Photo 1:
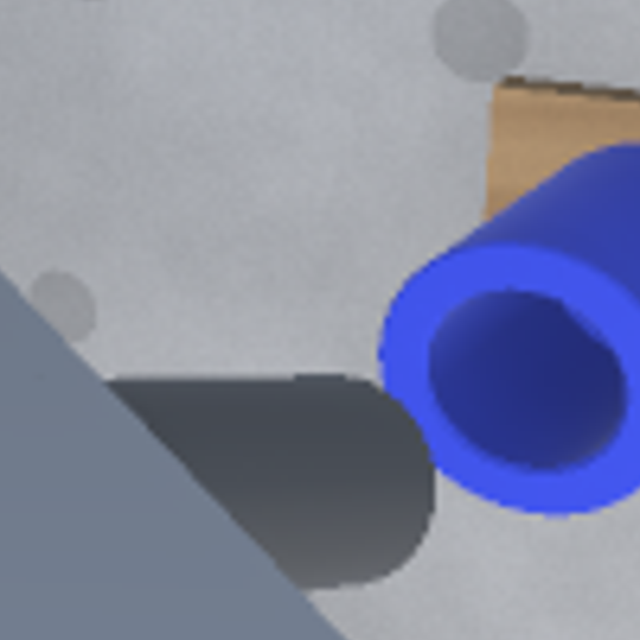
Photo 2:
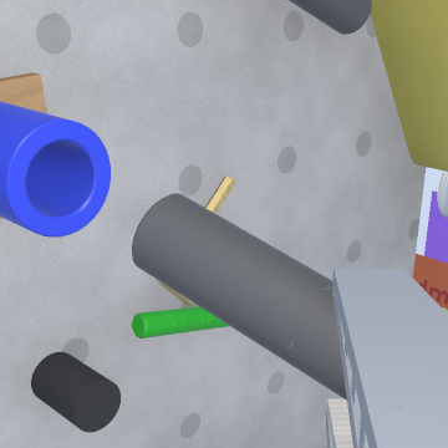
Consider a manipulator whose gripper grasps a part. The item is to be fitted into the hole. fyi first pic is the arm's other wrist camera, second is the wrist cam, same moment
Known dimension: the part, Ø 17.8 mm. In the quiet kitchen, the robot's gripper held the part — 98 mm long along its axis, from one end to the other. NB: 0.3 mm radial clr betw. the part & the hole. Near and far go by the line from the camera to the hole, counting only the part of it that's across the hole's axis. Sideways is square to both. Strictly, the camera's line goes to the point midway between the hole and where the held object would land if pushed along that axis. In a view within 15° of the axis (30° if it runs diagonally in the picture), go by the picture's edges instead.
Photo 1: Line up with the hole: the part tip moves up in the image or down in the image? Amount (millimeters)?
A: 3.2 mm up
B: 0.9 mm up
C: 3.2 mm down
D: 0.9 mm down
C
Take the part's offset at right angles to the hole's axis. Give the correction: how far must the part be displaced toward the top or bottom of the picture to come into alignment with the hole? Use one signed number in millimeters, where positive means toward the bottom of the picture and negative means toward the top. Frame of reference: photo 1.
+3.2 mm
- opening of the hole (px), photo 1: (520, 381)
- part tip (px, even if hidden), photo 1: (343, 479)
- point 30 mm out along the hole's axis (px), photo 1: (376, 504)
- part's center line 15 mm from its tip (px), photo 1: (231, 487)
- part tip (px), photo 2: (158, 230)
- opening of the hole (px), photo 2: (62, 180)
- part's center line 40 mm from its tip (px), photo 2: (317, 326)
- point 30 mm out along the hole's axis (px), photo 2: (140, 208)
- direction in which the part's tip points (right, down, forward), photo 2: [-0.80, -0.48, 0.36]
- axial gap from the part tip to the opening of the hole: 34.4 mm
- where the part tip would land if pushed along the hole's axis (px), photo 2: (68, 195)
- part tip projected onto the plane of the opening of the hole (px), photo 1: (513, 341)
